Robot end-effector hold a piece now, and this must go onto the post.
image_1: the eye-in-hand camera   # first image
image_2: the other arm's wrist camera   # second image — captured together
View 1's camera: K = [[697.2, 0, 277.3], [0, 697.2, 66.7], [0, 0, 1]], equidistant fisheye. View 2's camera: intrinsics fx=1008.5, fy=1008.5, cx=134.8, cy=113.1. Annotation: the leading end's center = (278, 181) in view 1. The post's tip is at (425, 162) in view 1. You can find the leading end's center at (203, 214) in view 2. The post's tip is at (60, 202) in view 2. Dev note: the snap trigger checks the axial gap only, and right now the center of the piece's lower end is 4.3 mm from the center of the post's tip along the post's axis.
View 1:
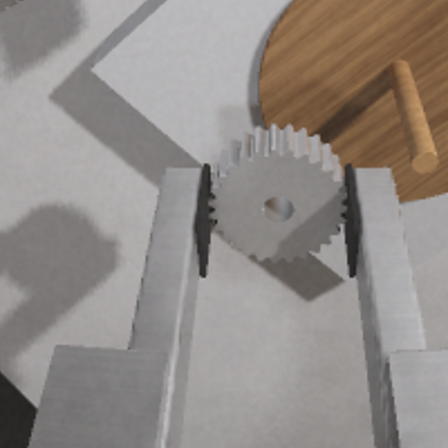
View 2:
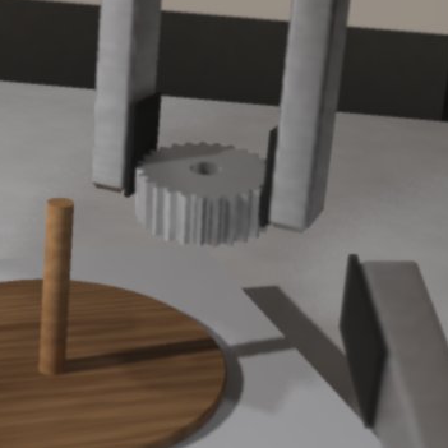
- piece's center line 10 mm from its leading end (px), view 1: (278, 205)
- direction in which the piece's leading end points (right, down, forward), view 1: [0.00, -0.41, 0.91]
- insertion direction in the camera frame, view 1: [0.00, -0.50, 0.87]
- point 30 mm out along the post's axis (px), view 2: (66, 82)
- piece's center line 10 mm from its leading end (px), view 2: (205, 174)
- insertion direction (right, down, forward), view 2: [-0.07, 0.96, 0.27]
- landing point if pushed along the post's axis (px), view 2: (201, 231)
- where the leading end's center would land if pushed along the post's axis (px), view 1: (278, 170)
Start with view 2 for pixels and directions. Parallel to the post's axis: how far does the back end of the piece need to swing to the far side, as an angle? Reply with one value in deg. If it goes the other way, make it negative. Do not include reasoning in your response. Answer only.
6
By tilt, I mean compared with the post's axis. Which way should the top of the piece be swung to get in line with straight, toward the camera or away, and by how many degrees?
Away from the camera, 6°
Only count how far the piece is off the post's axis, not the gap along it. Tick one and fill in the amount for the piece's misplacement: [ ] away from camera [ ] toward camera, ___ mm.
Toward camera, 12.4 mm
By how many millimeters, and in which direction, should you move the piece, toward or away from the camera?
12.4 mm away from the camera
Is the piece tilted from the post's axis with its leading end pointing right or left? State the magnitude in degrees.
right, 3°
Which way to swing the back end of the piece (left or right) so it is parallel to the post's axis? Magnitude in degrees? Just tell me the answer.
right, 3°
